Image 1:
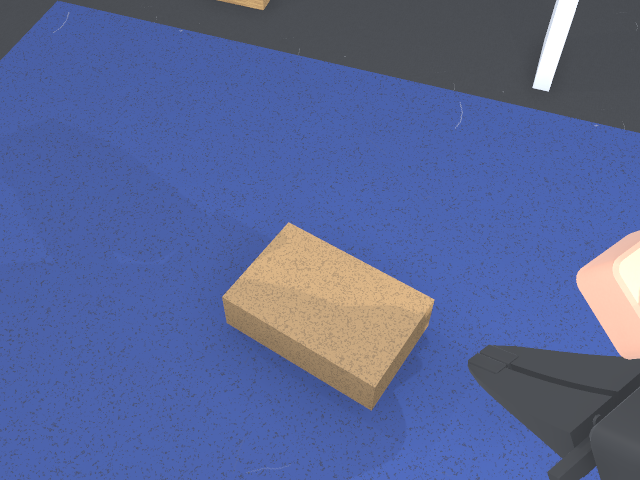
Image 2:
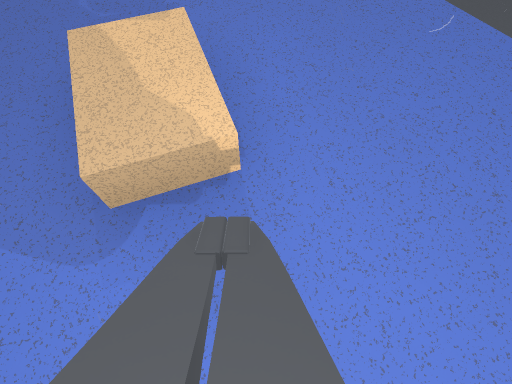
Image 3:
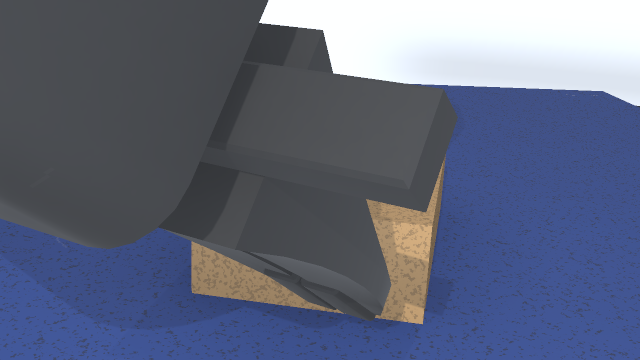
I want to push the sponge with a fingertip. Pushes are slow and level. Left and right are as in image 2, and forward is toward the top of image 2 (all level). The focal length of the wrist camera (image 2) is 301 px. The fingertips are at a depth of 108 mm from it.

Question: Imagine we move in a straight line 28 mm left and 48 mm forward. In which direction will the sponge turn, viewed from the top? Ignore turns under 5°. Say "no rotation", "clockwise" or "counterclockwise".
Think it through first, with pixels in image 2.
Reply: The push goes from [227, 224] to [169, 122].
In image 2, it goes mostly up.
The center of mass is at [150, 97]. Projected to the push's height, it's at [145, 83].
The push's line passes through the center of mass.
Pushing up, through the center of mass, slides it with almost no turn.
Answer: no rotation

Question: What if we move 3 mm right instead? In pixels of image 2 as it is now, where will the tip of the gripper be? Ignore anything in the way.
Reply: [235, 224]

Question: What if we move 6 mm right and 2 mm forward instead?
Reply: [244, 218]

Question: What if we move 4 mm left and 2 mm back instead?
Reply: [216, 231]

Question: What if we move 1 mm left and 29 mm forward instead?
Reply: [229, 157]

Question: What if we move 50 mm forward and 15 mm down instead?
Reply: [235, 142]
